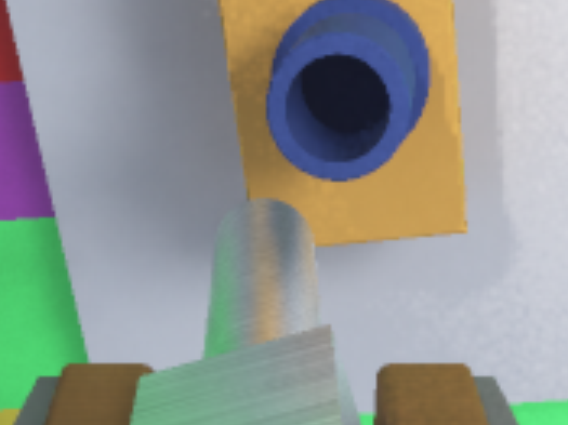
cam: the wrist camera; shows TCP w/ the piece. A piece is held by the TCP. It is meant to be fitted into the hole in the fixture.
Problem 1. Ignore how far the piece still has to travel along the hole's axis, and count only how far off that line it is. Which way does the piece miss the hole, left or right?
left

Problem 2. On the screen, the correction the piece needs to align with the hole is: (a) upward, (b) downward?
(a) upward

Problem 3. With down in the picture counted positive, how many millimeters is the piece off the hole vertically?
14 mm

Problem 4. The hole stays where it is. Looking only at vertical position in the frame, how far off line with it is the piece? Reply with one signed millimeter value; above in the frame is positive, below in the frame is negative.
-14 mm

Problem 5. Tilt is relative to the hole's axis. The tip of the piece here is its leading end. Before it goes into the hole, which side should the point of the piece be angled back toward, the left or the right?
It should be angled back toward the right.

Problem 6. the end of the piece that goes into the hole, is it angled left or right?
left

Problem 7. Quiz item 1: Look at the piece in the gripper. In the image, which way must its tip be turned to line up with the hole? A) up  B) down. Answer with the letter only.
B

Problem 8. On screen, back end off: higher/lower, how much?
Lower, 4°

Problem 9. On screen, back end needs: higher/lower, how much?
Higher, 4°
